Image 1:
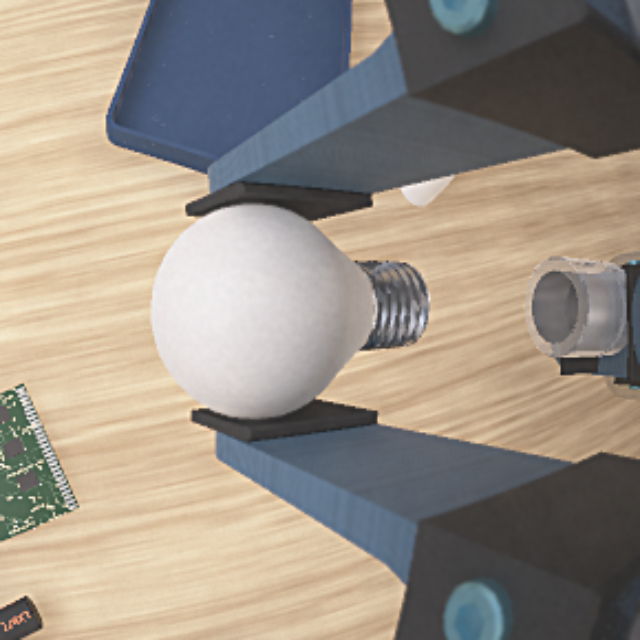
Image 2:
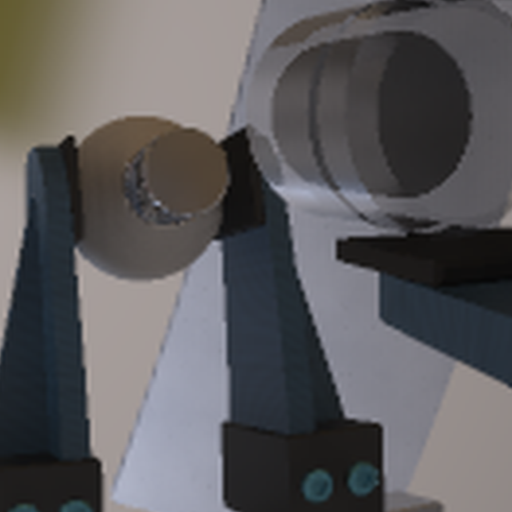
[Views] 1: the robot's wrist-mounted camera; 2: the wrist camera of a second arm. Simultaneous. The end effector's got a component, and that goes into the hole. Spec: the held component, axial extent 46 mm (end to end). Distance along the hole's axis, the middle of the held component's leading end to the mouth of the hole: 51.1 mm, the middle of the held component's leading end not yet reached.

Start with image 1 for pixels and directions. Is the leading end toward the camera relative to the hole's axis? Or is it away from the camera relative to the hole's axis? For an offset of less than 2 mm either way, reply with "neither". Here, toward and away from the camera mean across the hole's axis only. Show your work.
Image 1: leading end at [403, 304], hole at [554, 307]
Image 2: leading end at [186, 171], hole at [336, 115]
Let g be the gap along the axis, d the offset away from image 1's camera, and s the offset downward in image 1
s ≈ 0.0 mm
In image 1 it looks 26.8 mm out along the axis: 0.64 g + 0.77 d = 26.8
In image 2 it looks 7.8 mm across the axis (down is positive): -1.0 d - 0.06 s = 7.8
Solving: g = 51.3 mm, d = -7.8 mm
Answer: Toward

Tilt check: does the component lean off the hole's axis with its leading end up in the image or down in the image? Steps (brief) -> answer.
Leading end at [403, 304]
30 mm back along its center line: [261, 311]
If it were straight, that would be at [243, 302]
The difference has a component of 8.4 px down in the image
At about 6.98 px/mm, that's 8.4 / 6.98 = 1.2 mm
Its rear end leans asin(1.2 / 30) = 2° that way, so its leading end points up in the image
Answer: Up

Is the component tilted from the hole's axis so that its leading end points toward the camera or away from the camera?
Away
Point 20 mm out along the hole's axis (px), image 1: [496, 305]
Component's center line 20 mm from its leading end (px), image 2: [156, 189]
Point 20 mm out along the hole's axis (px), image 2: [263, 117]
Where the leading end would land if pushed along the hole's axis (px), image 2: [341, 191]
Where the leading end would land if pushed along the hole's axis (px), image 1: [579, 308]

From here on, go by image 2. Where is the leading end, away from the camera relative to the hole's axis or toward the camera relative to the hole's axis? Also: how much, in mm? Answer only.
Away, 1.1 mm

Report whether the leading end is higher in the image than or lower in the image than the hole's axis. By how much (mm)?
Lower, 7.7 mm

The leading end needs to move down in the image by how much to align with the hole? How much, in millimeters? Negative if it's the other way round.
-7.7
